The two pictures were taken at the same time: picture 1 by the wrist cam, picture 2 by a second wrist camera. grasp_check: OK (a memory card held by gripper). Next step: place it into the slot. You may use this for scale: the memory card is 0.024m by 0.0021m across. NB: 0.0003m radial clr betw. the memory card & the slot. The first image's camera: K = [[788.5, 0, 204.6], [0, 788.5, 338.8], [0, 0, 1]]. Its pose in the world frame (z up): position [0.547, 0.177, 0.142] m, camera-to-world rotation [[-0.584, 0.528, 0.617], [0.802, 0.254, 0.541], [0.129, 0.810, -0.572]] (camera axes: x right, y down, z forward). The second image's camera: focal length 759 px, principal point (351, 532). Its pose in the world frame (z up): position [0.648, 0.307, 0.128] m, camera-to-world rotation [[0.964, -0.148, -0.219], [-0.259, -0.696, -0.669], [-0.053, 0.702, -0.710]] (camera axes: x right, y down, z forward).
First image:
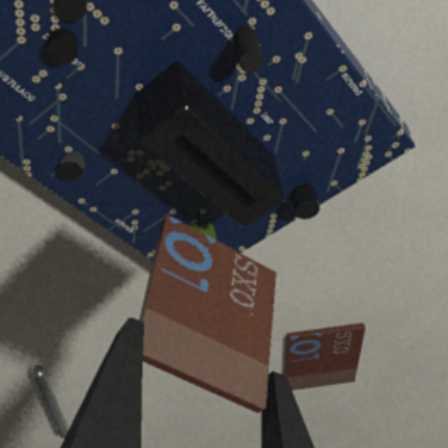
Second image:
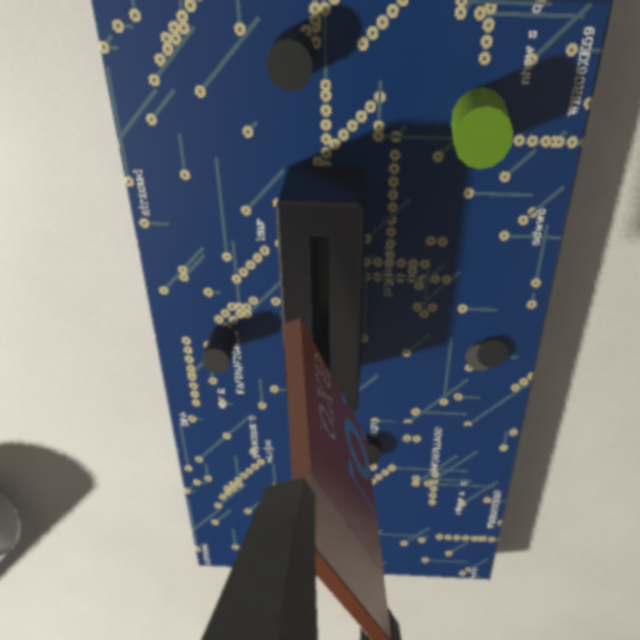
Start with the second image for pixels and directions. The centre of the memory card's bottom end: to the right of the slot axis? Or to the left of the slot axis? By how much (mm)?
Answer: right, 2 mm
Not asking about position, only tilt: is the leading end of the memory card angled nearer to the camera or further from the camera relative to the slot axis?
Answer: nearer
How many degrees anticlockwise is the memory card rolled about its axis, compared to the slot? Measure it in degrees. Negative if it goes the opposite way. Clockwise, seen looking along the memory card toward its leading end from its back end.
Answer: +21
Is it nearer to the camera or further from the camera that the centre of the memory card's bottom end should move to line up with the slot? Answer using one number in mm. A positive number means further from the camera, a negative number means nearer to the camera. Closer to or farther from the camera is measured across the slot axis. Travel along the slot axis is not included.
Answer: +1
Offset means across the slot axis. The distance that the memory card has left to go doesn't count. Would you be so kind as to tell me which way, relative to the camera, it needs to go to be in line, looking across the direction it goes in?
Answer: Away from the camera
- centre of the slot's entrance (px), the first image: (217, 173)
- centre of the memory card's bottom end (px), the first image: (220, 246)
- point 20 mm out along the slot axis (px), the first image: (232, 248)
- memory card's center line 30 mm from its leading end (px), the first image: (201, 373)
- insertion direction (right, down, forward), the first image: [-0.13, -0.81, 0.57]
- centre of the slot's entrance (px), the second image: (320, 318)
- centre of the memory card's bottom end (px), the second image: (329, 385)
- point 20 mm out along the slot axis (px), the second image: (308, 396)
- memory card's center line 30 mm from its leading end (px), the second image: (348, 587)
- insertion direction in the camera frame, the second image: [0.05, -0.70, 0.71]
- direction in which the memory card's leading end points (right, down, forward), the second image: [-0.08, -0.84, 0.54]
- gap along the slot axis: 18 mm
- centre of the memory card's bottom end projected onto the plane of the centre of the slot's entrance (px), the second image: (338, 317)
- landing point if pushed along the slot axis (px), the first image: (207, 180)
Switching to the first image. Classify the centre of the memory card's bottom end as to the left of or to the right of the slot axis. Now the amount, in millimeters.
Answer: left, 2 mm
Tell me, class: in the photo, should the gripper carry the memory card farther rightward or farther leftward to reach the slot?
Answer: It should carry it farther rightward.
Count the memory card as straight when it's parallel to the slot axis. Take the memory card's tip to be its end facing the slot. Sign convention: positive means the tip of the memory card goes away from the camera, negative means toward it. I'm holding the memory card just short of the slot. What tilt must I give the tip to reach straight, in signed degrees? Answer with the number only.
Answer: -7
